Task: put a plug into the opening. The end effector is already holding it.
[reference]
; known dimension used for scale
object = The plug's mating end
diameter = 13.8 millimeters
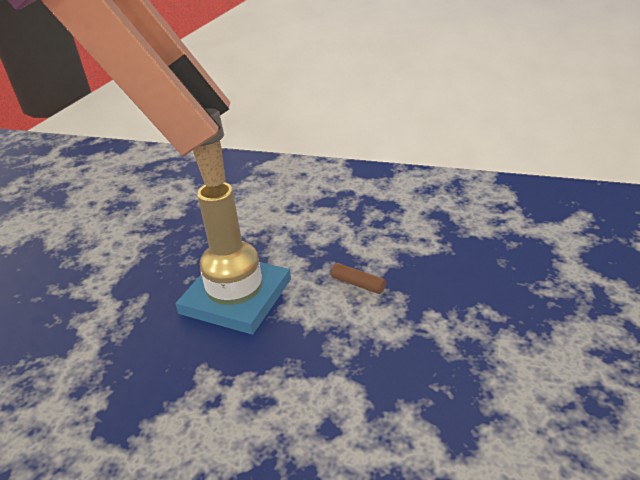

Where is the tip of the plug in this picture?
[215, 182]

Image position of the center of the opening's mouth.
[214, 190]

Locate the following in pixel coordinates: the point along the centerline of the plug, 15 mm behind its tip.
[208, 154]

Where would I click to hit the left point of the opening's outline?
[200, 193]

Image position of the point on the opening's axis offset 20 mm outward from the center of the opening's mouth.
[207, 155]

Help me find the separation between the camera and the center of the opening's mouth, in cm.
29.7 cm

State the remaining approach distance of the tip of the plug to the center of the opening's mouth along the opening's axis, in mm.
5.4 mm

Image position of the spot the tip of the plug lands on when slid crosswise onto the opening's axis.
[212, 181]

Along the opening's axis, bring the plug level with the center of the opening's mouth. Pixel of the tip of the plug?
[217, 191]

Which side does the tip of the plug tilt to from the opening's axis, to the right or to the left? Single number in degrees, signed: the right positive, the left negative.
2

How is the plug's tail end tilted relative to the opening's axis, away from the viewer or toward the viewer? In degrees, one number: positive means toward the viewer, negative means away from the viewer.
-9

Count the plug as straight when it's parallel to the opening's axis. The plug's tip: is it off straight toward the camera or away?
Toward, by 9°.
